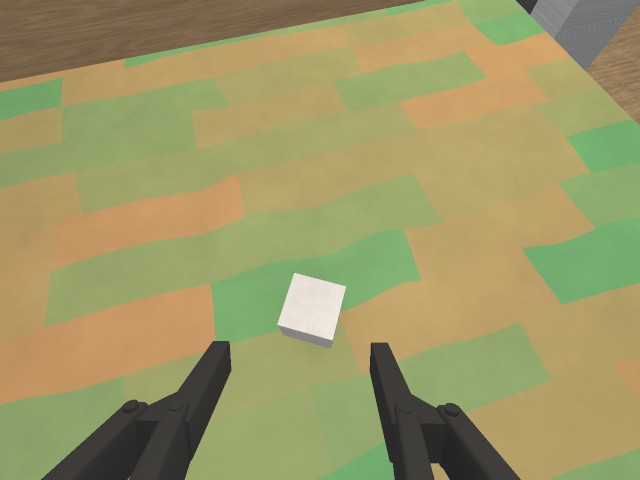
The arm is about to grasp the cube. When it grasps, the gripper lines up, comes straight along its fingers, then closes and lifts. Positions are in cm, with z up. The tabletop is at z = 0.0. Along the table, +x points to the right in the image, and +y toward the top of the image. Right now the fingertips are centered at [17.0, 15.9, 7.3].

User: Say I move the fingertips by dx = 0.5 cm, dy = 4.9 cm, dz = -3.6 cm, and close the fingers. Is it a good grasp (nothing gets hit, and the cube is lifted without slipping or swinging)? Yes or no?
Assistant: Yes

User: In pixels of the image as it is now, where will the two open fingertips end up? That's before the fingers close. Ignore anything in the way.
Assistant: [261, 281] and [364, 282]

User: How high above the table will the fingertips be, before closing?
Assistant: 3.7 cm

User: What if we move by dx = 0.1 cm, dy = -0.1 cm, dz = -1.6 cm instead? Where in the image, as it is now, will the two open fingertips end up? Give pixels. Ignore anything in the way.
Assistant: [240, 362] and [368, 363]

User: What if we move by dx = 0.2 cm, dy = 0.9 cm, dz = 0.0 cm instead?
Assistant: [236, 335] and [372, 336]

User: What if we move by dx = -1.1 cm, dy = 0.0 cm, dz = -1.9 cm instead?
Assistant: [218, 359] and [344, 360]

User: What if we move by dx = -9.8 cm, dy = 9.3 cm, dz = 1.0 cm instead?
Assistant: [72, 179] and [187, 180]
